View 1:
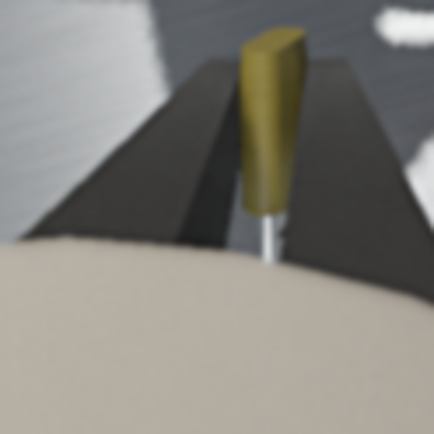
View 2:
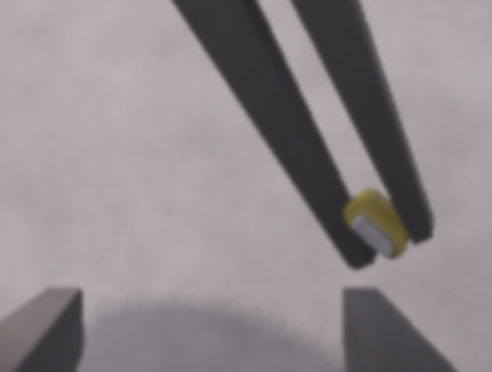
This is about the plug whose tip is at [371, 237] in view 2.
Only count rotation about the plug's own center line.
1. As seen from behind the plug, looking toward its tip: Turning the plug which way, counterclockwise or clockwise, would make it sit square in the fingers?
Counterclockwise
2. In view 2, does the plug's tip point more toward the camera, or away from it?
Toward
